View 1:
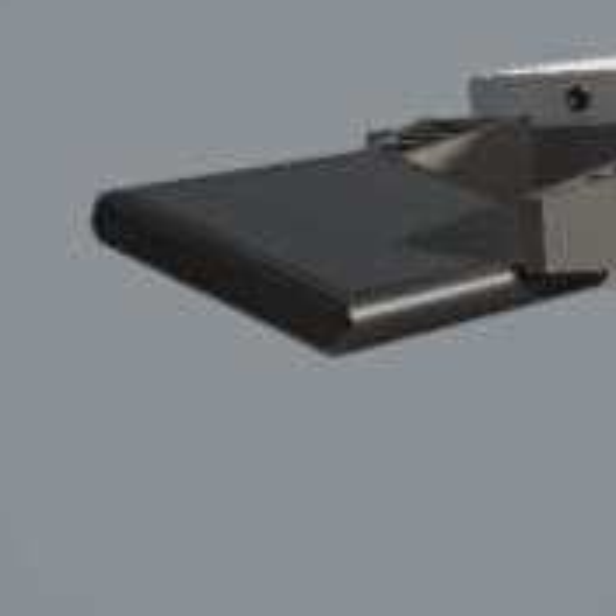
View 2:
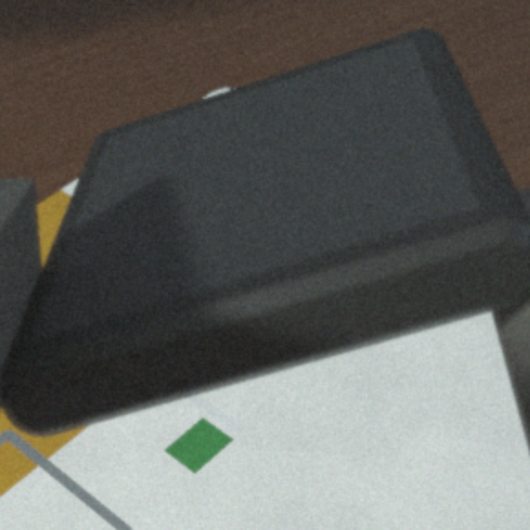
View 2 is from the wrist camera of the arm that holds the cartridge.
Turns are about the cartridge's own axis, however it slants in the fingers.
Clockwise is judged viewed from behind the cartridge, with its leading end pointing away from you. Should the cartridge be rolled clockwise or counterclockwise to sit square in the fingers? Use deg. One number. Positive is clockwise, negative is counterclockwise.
20
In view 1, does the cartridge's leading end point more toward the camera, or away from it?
toward
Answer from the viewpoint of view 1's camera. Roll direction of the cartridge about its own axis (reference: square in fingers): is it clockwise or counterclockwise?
clockwise
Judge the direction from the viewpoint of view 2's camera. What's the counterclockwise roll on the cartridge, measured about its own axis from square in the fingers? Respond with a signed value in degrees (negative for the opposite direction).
20
